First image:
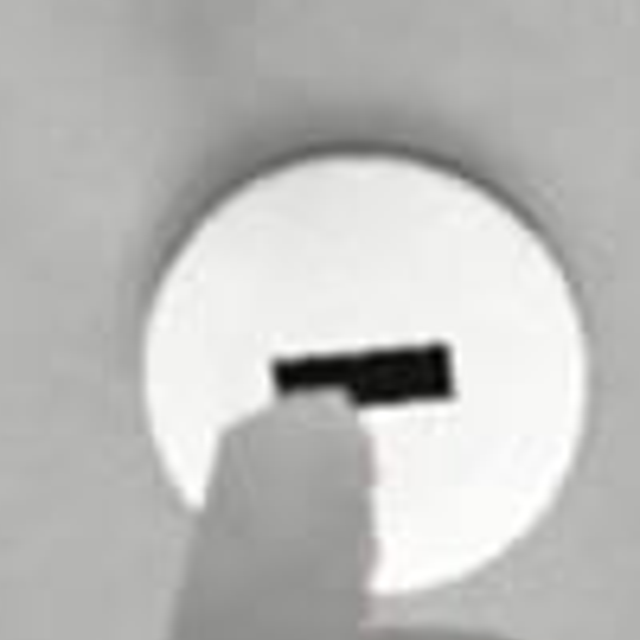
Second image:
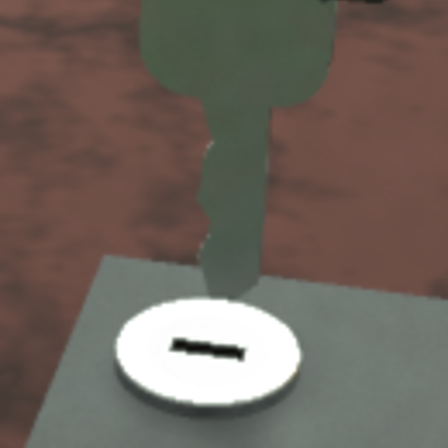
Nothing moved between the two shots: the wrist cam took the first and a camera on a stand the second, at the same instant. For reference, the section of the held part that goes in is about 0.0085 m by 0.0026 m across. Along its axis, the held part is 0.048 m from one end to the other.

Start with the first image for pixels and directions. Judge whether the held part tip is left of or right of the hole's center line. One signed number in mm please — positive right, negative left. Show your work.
Tip at (317, 419), hole at (363, 379)
Gap along the axis ≈ 8.8 mm
Pushed straight in, it lands at (327, 353)
Its miss has a component of 38.6 px left
Scale that way ≈ 20.39 px/mm
Offset = 38.6 / 20.39 = 1.9 mm
Final answer: -1.9
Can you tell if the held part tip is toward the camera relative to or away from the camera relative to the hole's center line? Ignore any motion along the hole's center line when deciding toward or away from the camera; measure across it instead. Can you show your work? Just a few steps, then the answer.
The first image: tip at (317, 419), hole at (363, 379)
The second image: tip at (222, 295), hole at (207, 349)
Let g be the gap along the axis, d the offset away from the first image's camera, and s the offset to the right in the first image
s ≈ -1.9 mm
In the first image it looks 2.1 mm out along the axis: 0.35 g + 0.94 d + 0.02 s = 2.1
In the second image it looks 6.3 mm out along the axis: 0.83 g + 0.51 d + 0.22 s = 6.3
Solving: g = 8.7 mm, d = -1.0 mm
Final answer: toward
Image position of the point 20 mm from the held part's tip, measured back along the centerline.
(289, 608)
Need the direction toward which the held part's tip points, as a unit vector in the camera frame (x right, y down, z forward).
[0.08, -0.09, 0.99]
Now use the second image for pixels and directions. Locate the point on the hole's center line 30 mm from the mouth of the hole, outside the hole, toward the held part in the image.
(220, 128)
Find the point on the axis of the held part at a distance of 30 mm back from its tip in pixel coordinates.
(235, 67)
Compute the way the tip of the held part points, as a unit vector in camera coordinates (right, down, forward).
[-0.05, 0.89, 0.45]
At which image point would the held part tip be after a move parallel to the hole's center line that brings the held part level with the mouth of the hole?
(218, 358)
